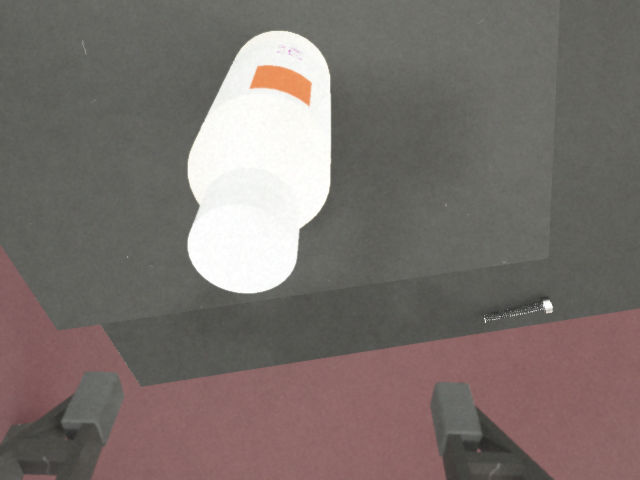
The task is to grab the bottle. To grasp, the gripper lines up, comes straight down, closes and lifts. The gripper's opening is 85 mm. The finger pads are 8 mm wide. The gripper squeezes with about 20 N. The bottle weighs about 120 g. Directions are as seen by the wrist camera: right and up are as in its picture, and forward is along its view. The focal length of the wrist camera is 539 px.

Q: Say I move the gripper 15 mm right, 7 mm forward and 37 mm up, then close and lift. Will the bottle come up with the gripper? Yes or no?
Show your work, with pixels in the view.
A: Open fingertips: (185, 247) and (479, 256)
Their height above the table: 118 mm
Way in: clear.
The fingers overlap it by 14 mm from their tips.
They only catch its edge, so the first finger pushes it aside.
Answer: No

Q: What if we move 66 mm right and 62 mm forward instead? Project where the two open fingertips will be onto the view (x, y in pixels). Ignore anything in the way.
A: (350, 340) and (568, 347)

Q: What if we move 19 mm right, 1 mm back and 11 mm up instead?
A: (191, 344) and (502, 353)

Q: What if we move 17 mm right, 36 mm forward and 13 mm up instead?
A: (210, 318) and (458, 326)

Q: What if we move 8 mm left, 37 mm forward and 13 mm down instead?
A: (137, 394) and (384, 402)

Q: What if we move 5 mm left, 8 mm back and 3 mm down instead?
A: (91, 405) and (418, 415)

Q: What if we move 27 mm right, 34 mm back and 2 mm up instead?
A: (189, 420) and (591, 432)
